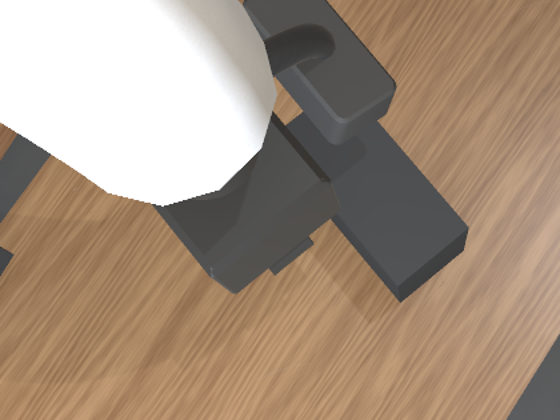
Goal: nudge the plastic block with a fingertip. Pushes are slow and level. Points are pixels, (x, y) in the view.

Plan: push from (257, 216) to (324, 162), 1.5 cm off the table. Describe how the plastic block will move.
It slides, and turns clockwise by about 25° (seen from above).

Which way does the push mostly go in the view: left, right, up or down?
right
